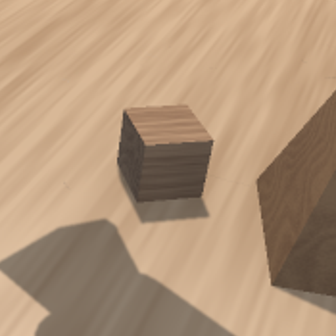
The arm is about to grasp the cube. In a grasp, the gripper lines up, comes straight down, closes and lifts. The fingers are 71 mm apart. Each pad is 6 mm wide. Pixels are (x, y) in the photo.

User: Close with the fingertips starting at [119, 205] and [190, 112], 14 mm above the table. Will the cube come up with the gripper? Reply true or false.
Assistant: true
